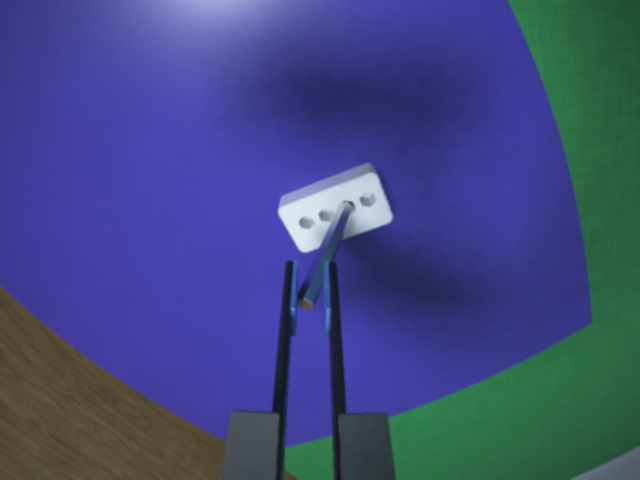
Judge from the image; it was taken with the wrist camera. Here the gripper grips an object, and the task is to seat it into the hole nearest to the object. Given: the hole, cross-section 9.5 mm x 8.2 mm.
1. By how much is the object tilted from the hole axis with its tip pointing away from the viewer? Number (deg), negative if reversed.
-5
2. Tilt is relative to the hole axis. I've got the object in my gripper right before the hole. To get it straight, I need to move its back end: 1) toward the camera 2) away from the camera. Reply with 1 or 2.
1
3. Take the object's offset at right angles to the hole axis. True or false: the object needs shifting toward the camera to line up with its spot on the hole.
False
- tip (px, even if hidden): (346, 207)
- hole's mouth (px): (347, 207)
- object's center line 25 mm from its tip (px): (333, 238)
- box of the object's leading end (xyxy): [340, 202, 352, 212]
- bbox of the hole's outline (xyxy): [338, 200, 355, 214]
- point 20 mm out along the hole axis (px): (350, 228)
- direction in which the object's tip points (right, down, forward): [0.31, -0.66, 0.68]
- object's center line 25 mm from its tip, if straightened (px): (350, 233)
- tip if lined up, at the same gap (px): (347, 209)
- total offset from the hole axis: 1 mm
